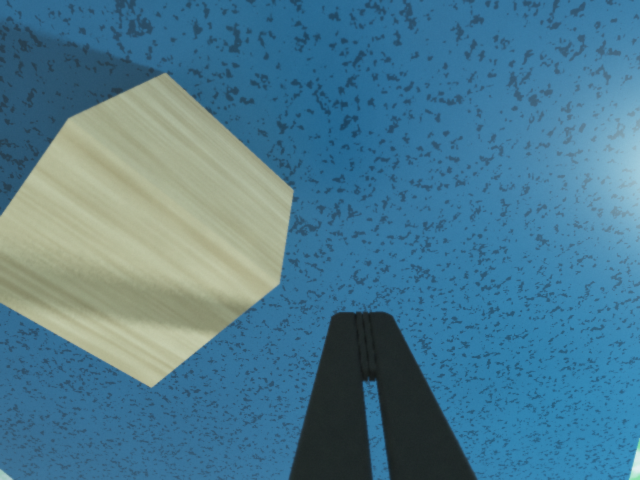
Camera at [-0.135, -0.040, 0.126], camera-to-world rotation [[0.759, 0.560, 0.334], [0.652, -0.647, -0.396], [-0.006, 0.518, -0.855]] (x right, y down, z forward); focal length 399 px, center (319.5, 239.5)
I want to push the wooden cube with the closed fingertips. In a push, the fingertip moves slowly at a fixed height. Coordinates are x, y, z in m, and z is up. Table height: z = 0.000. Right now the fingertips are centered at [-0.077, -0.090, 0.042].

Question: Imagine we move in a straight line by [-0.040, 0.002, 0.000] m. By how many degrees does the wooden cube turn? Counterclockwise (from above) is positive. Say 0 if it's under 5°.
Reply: 20

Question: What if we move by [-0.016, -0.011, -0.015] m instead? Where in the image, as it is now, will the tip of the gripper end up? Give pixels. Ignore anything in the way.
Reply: [294, 279]

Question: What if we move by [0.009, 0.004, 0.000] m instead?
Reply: [393, 325]
